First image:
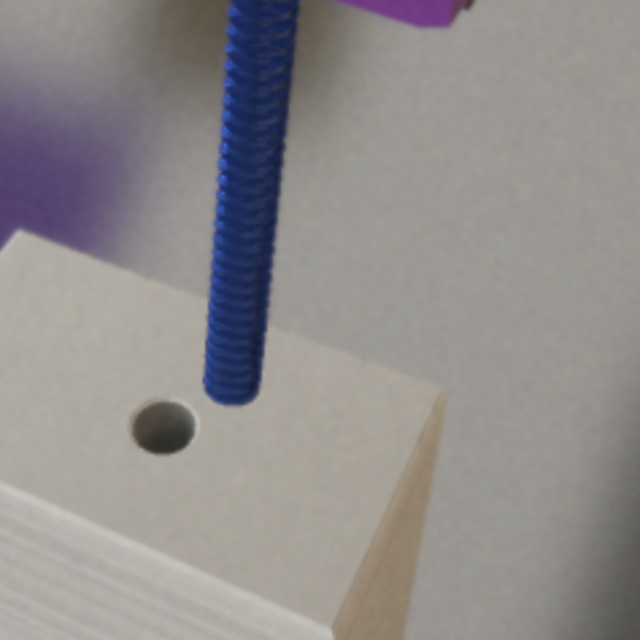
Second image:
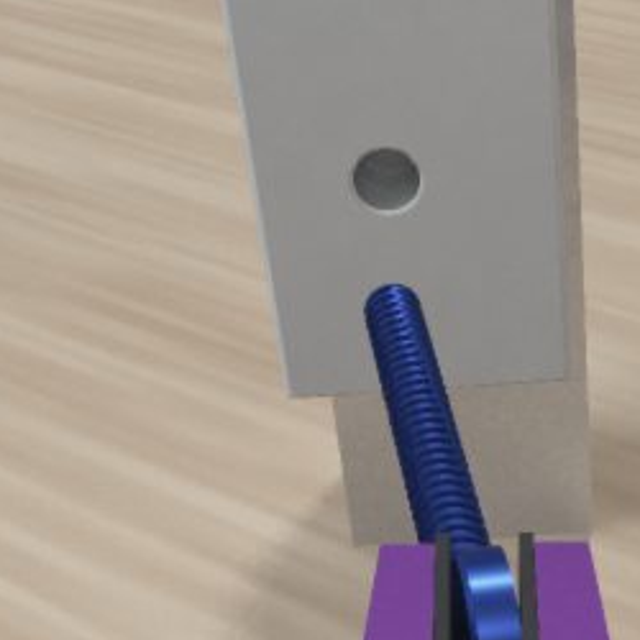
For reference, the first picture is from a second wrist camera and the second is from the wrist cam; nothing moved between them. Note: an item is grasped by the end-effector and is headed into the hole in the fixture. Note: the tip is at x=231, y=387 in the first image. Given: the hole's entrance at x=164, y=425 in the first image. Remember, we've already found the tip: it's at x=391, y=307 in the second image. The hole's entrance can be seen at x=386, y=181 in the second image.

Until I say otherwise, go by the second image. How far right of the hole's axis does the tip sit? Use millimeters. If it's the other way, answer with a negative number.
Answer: +1.0
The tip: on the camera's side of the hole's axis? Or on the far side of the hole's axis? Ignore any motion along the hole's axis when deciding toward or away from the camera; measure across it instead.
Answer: far side
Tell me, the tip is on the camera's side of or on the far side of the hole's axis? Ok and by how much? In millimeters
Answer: 5.4 mm to the far side
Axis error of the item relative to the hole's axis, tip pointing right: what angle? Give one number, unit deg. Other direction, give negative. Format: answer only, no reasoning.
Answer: -9
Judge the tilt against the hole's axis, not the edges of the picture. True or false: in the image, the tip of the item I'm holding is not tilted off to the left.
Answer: False
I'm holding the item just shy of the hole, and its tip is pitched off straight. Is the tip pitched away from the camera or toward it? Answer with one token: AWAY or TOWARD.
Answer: AWAY
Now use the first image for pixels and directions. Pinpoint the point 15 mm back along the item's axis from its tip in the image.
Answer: x=246, y=211
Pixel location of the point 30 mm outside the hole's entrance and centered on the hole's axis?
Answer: x=139, y=118
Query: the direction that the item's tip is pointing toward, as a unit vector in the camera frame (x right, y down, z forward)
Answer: [-0.07, 0.81, 0.59]
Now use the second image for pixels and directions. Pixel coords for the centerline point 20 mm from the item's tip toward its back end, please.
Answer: x=435, y=471
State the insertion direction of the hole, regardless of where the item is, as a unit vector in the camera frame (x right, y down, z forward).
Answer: [0.00, -0.63, 0.78]
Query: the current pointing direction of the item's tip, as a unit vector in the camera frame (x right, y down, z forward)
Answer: [-0.16, -0.61, 0.78]
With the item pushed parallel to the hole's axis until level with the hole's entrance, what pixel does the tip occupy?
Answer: x=395, y=252
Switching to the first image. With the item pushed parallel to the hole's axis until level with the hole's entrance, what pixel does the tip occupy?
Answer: x=232, y=453
